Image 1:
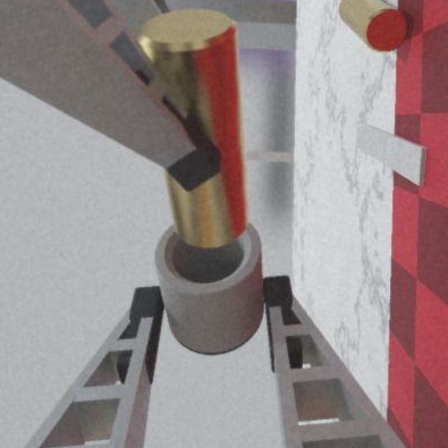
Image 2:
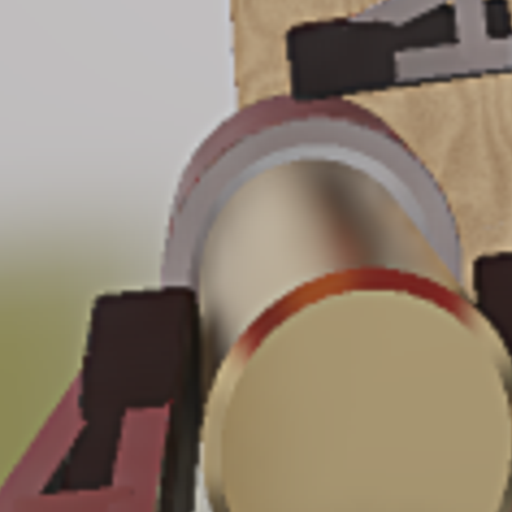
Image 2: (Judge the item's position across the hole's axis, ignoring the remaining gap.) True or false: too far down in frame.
False
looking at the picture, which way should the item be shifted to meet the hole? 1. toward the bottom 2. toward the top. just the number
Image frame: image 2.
1
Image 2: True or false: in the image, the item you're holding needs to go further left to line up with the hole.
False
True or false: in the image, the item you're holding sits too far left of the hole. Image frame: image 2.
True
